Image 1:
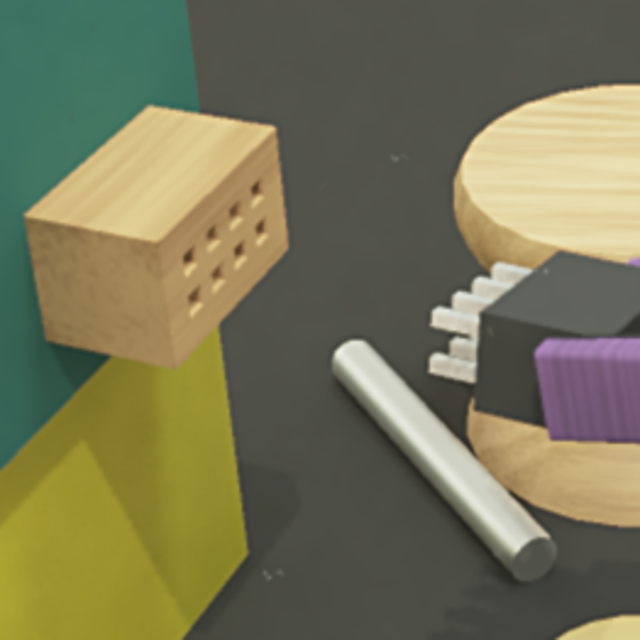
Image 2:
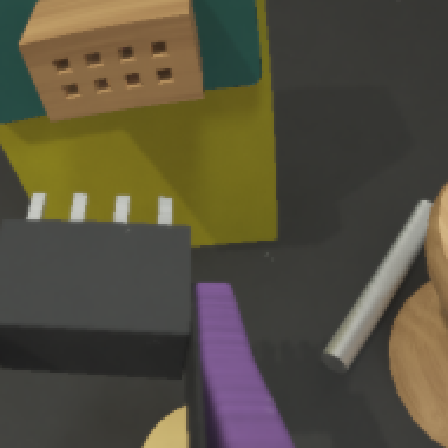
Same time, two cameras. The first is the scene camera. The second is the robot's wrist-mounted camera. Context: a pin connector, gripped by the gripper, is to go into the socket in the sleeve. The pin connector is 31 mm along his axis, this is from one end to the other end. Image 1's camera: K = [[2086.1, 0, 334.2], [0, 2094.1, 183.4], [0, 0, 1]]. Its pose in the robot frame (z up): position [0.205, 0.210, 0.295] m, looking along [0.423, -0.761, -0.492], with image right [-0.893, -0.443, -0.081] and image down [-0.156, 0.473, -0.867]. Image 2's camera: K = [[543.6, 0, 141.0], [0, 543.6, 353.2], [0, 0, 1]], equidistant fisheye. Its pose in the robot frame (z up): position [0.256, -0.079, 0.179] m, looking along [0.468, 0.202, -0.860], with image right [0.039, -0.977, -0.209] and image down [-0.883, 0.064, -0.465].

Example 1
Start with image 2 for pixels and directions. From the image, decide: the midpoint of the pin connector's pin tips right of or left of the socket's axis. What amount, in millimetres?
right, 1.8 mm

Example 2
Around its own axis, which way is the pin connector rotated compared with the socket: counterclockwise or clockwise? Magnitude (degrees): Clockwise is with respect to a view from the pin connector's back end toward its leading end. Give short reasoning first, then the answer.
Across its leading end, its midline runs from (37, 210) to (170, 216)
Matched to the socket, that would run from (40, 220) to (169, 205)
So it's rolled about 13° clockwise
Final answer: clockwise, 13°

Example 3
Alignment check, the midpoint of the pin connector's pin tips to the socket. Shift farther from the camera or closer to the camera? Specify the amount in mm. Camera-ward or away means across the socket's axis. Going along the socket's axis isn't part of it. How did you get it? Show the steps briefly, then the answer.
Image 2: leading end at (103, 212), socket at (113, 70)
Image 1: leading end at (464, 315), socket at (227, 245)
Let g be the gap along the axis, d the offset away from image 2's camera, and s the offset to the right in image 2
s ≈ 1.8 mm
In image 2 it looks 27.8 mm out along the axis: 0.54 g + 0.84 d - 0.01 s = 27.8
In image 1 it looks 40.9 mm out along the axis: 0.89 g + 0.12 d + 0.45 s = 40.9
Solving: g = 44.4 mm, d = 4.6 mm
Final answer: closer, 4.6 mm

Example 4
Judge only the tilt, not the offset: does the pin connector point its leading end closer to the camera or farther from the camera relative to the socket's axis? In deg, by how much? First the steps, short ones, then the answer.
Leading end at (103, 212)
30 mm back along its center line: (86, 348)
If it were straight, that would be at (89, 347)
The difference has a component of 1.6 px farther from the camera
At about 2.84 px/mm, that's 1.6 / 2.84 = 0.6 mm
Its back end leans asin(0.6 / 30) = 1° that way, so its leading end points closer to the camera
Final answer: closer, 1°

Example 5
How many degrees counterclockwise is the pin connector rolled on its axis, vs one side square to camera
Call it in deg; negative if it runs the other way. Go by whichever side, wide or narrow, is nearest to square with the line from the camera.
7

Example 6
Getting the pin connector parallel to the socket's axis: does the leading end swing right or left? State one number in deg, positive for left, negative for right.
1
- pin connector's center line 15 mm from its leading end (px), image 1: (548, 334)
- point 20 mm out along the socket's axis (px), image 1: (329, 265)
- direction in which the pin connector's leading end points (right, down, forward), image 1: [-0.88, -0.18, 0.43]
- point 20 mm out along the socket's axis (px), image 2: (106, 117)
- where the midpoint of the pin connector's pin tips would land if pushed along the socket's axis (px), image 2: (118, 85)
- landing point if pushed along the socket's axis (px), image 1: (230, 269)

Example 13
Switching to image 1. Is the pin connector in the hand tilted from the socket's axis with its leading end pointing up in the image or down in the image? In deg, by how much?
up, 1°
